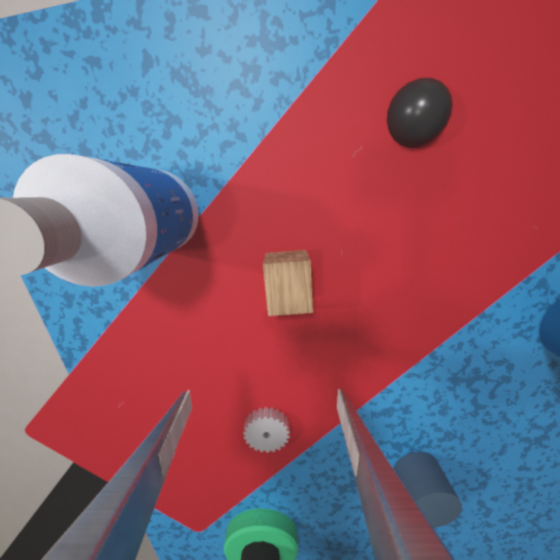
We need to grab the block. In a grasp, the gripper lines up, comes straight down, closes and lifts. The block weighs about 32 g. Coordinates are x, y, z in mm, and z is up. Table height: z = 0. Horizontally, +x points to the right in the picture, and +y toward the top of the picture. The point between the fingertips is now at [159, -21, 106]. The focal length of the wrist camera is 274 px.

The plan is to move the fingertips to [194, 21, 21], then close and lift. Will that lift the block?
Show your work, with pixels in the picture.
Open fingertips: [261, 280] and [363, 279]
Their height above the table: 21 mm
Way in: clear.
The fingers overlap it by 17 mm from their tips.
Width at the pads: 34 mm
Once gripped, the pads press on it head-on.
Weight: about 32 g
Center of mass: [288, 281], 1 mm horizontally from the middle of where it's gripped
The pads can hold that.
Answer: Yes.

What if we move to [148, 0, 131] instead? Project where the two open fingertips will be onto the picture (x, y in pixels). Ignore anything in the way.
[143, 402] and [326, 401]

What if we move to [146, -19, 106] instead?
[167, 396] and [314, 395]
